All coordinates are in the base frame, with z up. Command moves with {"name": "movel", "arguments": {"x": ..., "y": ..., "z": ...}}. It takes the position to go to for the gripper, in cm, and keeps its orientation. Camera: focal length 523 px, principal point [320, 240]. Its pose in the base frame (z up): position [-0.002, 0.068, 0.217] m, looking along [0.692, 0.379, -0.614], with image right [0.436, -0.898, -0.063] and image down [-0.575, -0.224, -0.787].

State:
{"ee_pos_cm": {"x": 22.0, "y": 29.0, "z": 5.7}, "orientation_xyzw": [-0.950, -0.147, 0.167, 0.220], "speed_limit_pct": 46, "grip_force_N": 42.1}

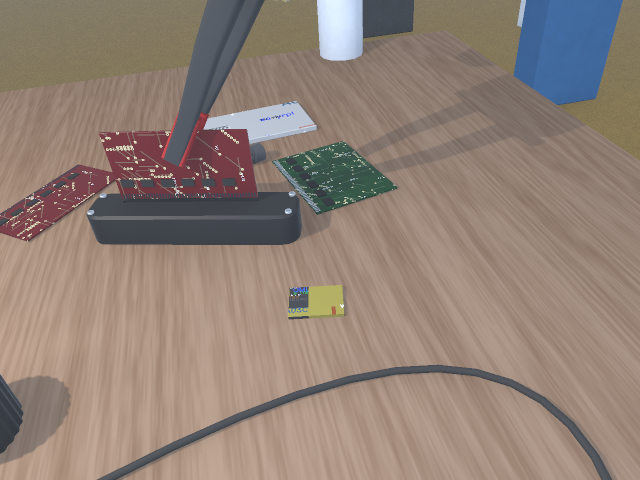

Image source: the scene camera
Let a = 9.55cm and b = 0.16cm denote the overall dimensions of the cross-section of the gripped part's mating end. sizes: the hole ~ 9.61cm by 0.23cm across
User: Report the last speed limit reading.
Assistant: 46%
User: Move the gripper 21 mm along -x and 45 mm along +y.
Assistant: {"name": "movel", "arguments": {"x": 19.9, "y": 33.5, "z": 5.7}}
